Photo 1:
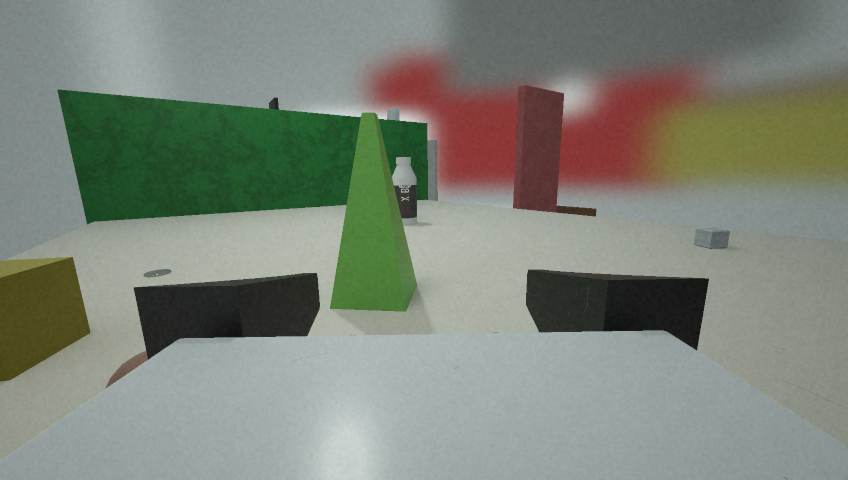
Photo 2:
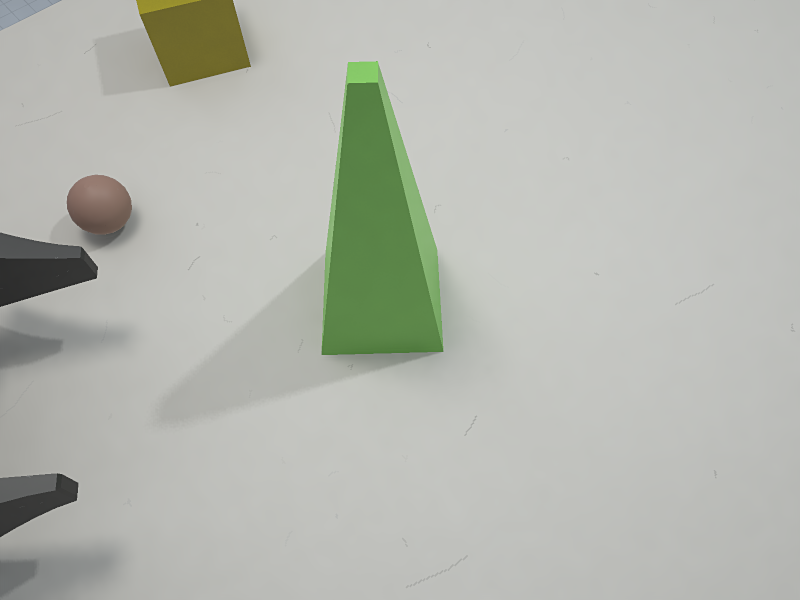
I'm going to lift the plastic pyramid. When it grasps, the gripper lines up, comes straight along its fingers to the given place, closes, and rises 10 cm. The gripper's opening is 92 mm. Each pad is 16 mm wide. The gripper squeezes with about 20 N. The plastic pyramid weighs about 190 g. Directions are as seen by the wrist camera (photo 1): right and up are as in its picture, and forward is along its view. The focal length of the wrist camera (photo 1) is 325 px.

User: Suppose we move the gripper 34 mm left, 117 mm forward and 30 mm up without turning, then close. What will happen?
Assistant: It's held firmly, and lifts cleanly.

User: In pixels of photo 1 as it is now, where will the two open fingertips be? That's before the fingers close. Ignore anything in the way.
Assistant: [324, 230] and [438, 229]

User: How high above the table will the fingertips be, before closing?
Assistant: 57 mm

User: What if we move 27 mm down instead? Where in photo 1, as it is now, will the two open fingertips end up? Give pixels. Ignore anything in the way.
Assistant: [318, 351] and [526, 347]

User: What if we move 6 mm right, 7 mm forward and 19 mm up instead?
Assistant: [336, 246] and [533, 244]

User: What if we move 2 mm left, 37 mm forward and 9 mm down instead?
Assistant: [337, 296] and [502, 294]

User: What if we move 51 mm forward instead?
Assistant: [346, 277] and [499, 274]

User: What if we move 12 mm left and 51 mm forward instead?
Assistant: [326, 277] and [479, 274]

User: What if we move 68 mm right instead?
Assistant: [473, 290] and [680, 287]

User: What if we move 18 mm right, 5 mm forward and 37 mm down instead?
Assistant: [362, 369] and [563, 365]
